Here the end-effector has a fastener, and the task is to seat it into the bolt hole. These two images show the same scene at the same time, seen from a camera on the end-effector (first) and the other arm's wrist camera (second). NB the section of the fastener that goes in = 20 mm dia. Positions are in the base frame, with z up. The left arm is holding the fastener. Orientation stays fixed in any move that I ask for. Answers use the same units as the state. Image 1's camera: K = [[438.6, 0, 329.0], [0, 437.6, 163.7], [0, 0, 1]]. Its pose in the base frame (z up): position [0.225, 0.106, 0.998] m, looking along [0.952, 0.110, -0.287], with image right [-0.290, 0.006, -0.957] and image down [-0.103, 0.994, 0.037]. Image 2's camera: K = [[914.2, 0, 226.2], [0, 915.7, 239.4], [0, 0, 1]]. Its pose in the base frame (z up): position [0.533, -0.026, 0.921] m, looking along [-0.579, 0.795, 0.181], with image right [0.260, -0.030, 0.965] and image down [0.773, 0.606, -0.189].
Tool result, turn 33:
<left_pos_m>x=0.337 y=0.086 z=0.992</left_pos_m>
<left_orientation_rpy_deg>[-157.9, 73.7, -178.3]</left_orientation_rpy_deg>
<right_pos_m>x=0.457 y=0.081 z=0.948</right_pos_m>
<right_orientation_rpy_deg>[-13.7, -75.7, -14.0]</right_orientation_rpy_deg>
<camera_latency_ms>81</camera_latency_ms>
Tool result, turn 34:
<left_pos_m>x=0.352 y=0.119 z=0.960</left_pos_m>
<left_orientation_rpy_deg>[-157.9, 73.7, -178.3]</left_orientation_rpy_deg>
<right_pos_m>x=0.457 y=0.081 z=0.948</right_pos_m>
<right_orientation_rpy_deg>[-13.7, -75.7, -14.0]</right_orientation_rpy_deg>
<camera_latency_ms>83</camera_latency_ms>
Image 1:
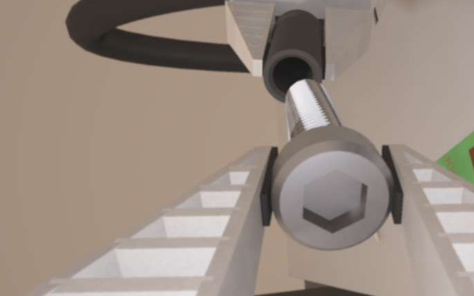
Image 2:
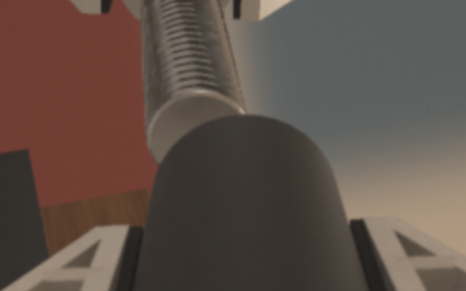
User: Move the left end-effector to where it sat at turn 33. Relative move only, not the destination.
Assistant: x=-0.015 y=-0.033 z=0.032

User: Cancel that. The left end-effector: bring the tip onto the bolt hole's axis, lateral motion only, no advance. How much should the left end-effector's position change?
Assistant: x=0.003 y=0.001 z=0.008
